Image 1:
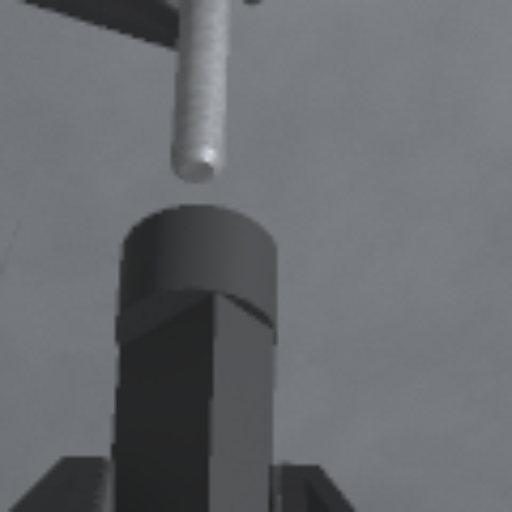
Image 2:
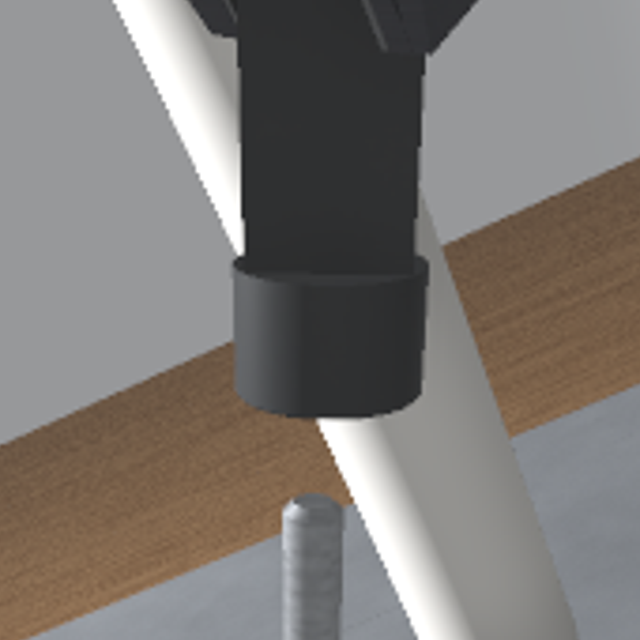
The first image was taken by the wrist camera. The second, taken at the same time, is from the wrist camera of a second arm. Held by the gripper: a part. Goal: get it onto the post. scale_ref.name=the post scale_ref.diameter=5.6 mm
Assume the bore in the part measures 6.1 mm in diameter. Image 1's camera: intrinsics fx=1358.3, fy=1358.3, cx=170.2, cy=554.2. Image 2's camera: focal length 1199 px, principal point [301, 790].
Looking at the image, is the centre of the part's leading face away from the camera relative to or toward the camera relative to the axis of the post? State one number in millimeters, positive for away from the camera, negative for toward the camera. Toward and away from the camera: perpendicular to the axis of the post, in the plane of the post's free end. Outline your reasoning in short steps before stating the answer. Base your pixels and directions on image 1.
Image 1: leading end at [199, 255], post at [196, 171]
Image 2: leading end at [328, 391], post at [313, 501]
Let g be the gap along the axis, d the offset away from image 1's camera, and s the offset to the right in image 1
s ≈ 0.7 mm
In image 1 it looks 8.4 mm out along the axis: 0.74 g + 0.67 d = 8.4
In image 2 it looks 1.2 mm across the axis (right is positive): 0.76 d - 0.66 s = 1.2
Solving: g = 9.4 mm, d = 2.2 mm
Final answer: 2.2
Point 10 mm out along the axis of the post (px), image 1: [192, 246]
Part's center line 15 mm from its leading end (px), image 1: [194, 375]
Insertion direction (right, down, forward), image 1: [0.05, -0.89, 0.45]
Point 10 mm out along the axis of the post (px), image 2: [314, 390]
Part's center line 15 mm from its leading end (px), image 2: [331, 204]
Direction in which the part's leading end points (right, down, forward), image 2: [0.00, 0.82, 0.58]
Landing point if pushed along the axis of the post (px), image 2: [326, 492]
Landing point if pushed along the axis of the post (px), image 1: [202, 186]
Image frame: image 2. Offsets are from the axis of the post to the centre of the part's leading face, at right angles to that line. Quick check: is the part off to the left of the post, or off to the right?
It's off to the right.
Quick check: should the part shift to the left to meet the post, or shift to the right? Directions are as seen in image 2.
It should shift to the left.
